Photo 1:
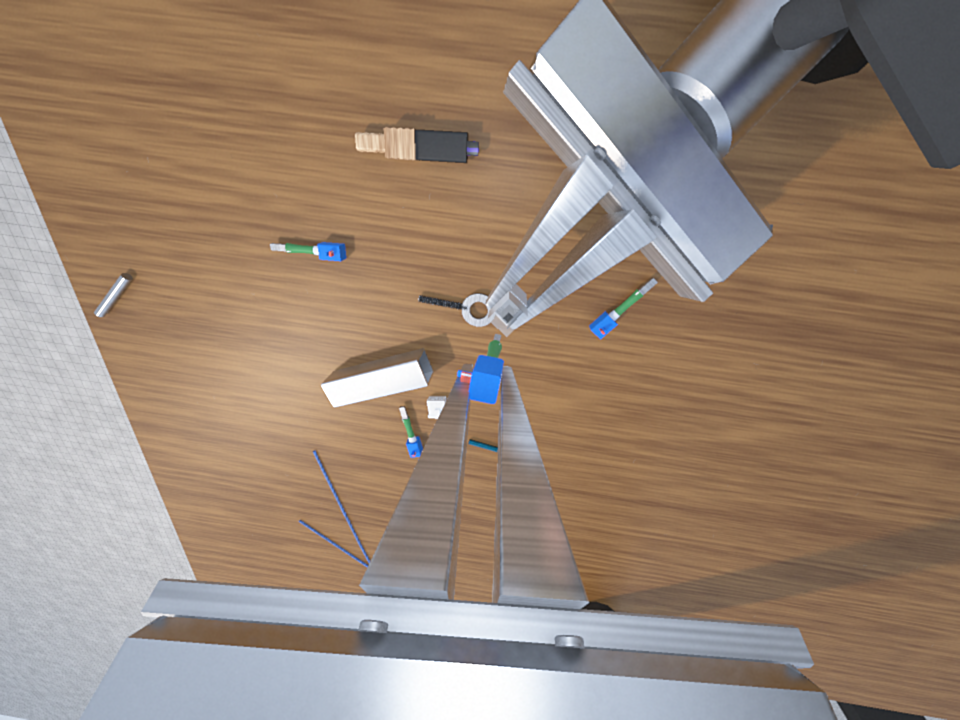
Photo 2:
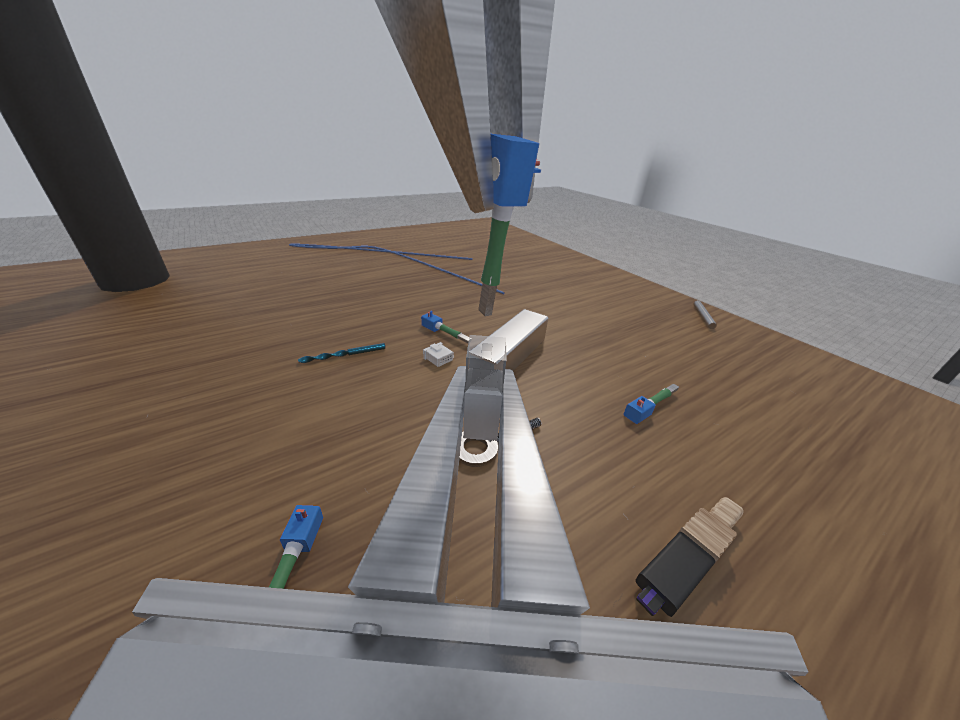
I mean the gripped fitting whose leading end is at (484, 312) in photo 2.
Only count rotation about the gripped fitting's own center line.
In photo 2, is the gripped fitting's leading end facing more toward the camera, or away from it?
Away

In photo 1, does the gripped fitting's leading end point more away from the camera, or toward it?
Away
